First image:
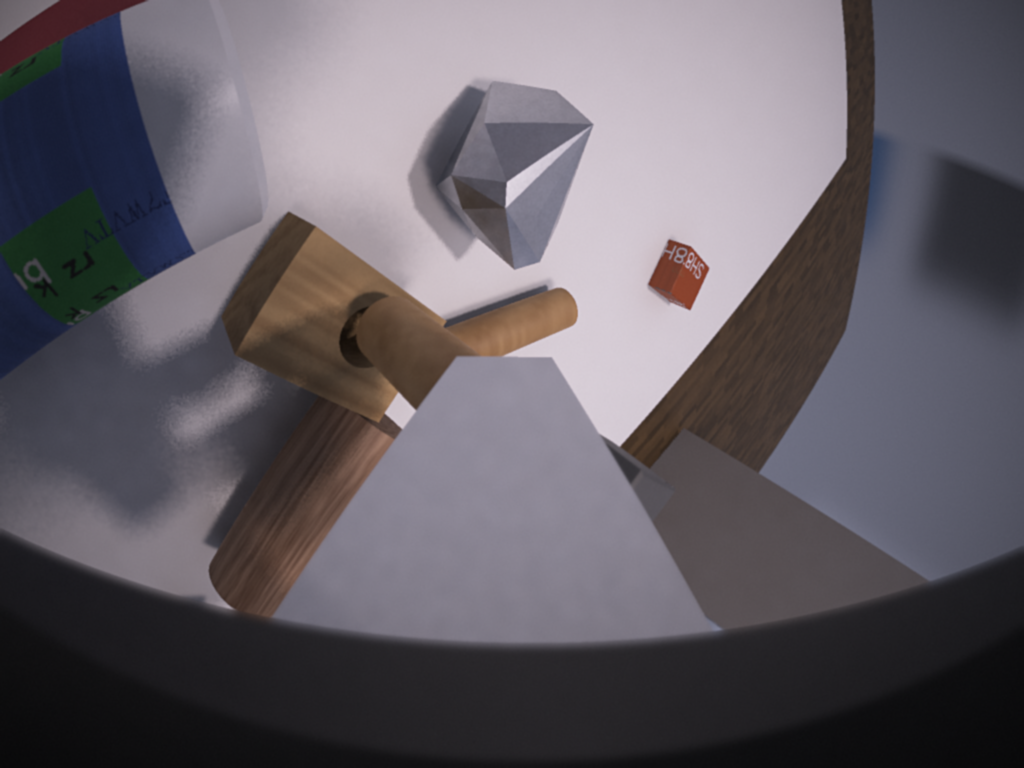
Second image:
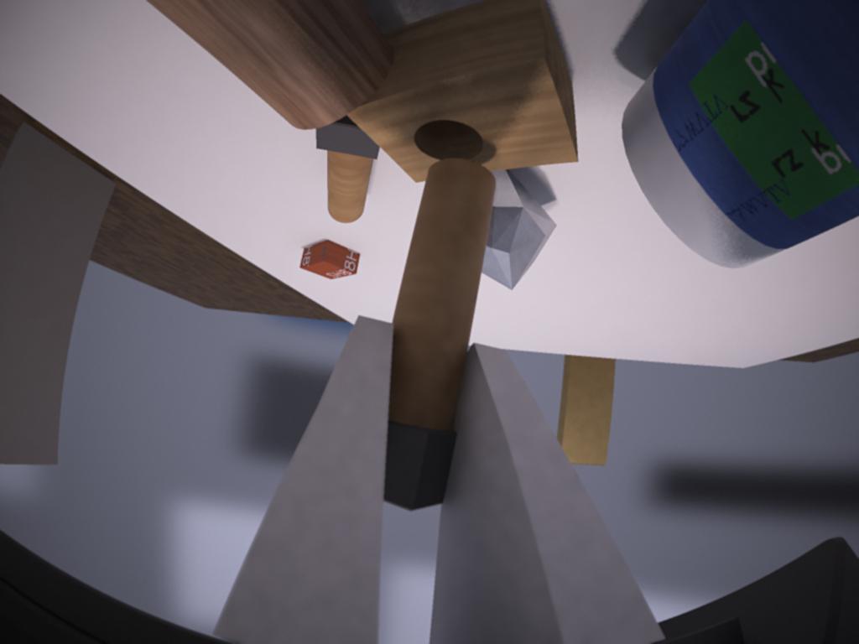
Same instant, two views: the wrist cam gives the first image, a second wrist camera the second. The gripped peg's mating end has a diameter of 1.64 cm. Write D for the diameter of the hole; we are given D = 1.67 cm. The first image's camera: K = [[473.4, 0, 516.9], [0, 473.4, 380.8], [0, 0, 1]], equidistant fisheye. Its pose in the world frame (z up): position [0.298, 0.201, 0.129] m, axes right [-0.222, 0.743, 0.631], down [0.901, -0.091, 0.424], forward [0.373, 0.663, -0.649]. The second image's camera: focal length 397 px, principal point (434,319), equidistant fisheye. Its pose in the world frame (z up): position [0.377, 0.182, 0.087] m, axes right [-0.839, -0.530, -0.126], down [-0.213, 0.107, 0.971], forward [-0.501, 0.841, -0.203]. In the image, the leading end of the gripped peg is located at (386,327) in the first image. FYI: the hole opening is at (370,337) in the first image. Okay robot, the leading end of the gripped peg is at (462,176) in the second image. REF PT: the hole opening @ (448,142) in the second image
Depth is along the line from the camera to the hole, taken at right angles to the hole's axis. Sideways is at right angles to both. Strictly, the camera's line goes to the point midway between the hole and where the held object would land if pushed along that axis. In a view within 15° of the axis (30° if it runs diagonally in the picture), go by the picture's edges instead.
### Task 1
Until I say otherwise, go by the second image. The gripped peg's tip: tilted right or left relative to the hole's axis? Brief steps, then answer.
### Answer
Tip at (462,176)
50 mm back along its center line: (419,388)
If it were straight, that would be at (436,391)
The difference has a component of 17.4 px left
At about 4.94 px/mm, that's 17.4 / 4.94 = 3.5 mm
Its tail end leans asin(3.5 / 50) = 4° that way, so its tip points right
So: right
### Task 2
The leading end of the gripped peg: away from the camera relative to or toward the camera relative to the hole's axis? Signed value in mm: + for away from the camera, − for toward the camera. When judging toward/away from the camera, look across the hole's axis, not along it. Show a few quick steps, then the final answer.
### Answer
The second image: tip at (462,176), hole at (448,142)
The first image: tip at (386,327), hole at (370,337)
Let g be the gap along the axis, d the offset away from the second image's camera, and s the offset to the right in the second image
s ≈ 4.3 mm
In the second image it looks 7.8 mm out along the axis: 0.79 g + 0.61 d - 0.02 s = 7.8
In the first image it looks -4.4 mm across the axis (down is positive): -0.94 d - 0.33 s = -4.4
Solving: g = 7.5 mm, d = 3.2 mm
So: 3.2
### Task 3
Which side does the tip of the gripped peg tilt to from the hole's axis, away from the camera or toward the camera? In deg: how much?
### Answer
away, 1 degree
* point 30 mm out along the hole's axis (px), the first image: (429,390)
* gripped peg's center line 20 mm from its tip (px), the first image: (429,366)
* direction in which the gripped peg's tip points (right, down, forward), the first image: [-0.63, -0.48, 0.61]
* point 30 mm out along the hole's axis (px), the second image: (432,256)
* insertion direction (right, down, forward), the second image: [0.13, -0.97, 0.20]
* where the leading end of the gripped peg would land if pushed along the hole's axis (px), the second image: (465,151)
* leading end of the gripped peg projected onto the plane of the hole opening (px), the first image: (374,317)
